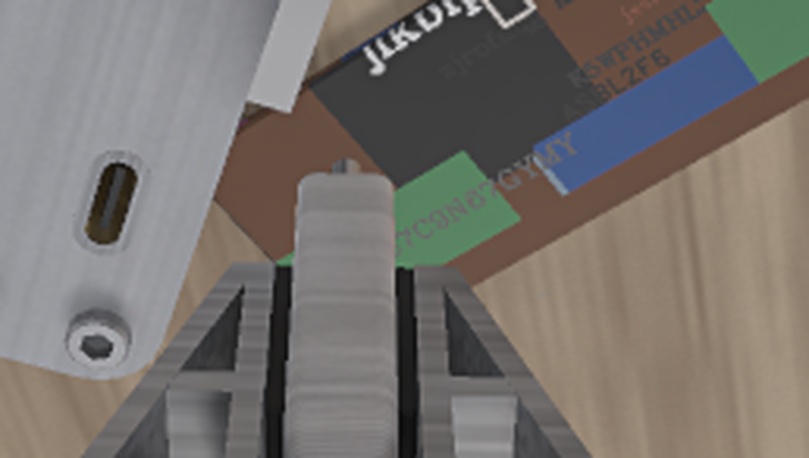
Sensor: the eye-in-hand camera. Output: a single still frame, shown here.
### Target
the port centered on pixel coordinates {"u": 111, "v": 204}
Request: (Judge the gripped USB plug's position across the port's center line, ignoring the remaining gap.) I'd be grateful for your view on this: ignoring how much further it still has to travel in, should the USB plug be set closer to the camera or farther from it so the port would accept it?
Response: farther

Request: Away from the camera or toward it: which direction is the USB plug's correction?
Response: Away from the camera.

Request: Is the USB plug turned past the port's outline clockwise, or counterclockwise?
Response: counterclockwise

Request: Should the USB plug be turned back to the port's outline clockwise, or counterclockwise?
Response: clockwise

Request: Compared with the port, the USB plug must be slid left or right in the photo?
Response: Left

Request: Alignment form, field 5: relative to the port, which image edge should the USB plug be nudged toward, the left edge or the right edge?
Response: Left edge

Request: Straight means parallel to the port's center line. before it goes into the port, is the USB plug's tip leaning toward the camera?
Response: no

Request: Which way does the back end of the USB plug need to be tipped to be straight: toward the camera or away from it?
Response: The back end needs to be tipped away from the camera.

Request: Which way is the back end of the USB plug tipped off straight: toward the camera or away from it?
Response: The back end is tipped toward the camera.
